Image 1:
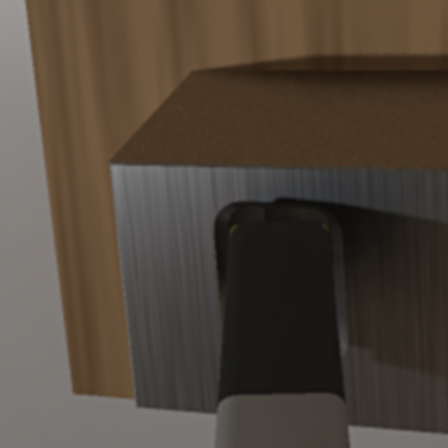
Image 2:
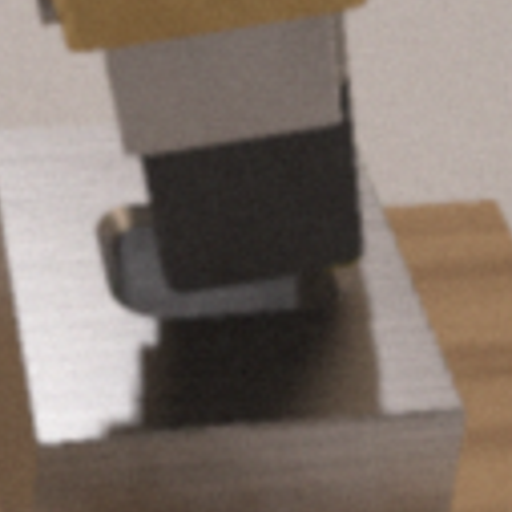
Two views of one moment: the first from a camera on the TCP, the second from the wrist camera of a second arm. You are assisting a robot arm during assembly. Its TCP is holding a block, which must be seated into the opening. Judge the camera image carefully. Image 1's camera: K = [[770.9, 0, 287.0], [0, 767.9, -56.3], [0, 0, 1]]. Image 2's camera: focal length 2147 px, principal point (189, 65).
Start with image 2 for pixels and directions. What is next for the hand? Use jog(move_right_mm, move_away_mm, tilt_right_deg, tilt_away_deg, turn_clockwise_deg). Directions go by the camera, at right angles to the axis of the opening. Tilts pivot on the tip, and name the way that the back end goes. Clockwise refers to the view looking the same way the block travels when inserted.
jog(-3.5, -0.1, 9, 13, -4)
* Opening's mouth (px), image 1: (280, 285)
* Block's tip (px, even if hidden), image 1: (279, 278)
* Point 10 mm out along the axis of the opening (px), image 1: (267, 325)
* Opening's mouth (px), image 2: (225, 253)
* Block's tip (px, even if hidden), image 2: (258, 232)
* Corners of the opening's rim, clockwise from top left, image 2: (108, 215), (314, 202), (348, 293), (130, 308)
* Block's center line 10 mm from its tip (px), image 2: (250, 173)
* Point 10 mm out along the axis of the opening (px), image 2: (231, 182)
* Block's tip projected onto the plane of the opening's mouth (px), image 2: (256, 255)
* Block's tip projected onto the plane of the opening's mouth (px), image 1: (283, 265)
